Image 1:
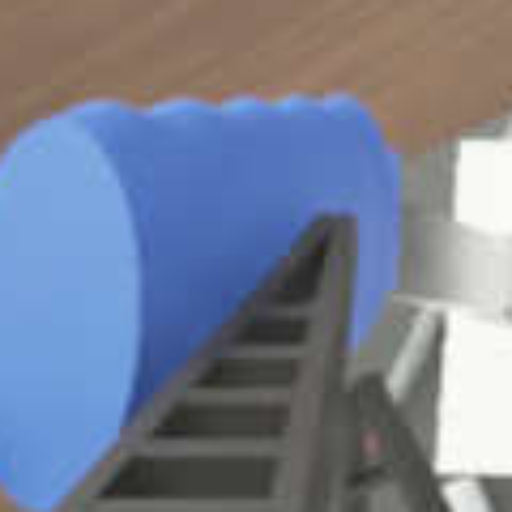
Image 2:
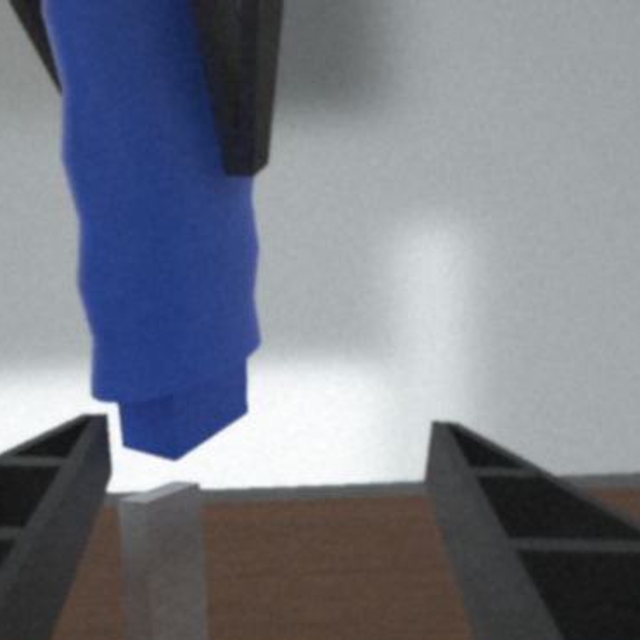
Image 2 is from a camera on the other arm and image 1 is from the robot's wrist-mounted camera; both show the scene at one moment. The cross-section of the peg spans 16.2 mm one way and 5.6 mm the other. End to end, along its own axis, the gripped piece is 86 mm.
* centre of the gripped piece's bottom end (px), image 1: (364, 218)
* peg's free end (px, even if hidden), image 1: (367, 241)
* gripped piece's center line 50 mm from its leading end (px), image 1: (225, 261)
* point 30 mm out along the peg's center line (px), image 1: (269, 215)
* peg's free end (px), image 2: (161, 490)
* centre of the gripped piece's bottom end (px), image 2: (188, 430)
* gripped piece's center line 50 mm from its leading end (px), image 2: (167, 114)
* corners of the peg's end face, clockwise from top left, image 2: (118, 499), (175, 479), (200, 481), (145, 502)
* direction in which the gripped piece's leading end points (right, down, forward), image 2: [0.01, 0.92, 0.40]
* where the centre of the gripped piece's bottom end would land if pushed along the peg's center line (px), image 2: (191, 489)
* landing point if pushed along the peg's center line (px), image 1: (393, 227)

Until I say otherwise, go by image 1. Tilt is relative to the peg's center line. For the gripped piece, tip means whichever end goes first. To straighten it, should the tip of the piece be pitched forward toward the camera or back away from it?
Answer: The tip should be pitched forward toward the camera.

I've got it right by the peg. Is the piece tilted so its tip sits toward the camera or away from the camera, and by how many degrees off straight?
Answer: Tip away from the camera, 13°

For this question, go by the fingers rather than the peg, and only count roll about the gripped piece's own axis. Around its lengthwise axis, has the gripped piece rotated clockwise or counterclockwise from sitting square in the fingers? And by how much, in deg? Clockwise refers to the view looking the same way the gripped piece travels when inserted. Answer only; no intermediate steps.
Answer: clockwise, 2°

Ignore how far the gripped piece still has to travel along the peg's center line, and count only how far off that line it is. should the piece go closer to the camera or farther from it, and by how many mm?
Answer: farther from the camera, 3.8 mm

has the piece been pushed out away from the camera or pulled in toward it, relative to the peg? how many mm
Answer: pulled in toward the camera, 3.8 mm

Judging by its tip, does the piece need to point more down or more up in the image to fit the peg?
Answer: down

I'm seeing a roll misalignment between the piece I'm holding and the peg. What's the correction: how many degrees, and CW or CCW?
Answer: 3° CCW

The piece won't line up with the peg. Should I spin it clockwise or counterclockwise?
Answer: Spin it 3° counterclockwise.
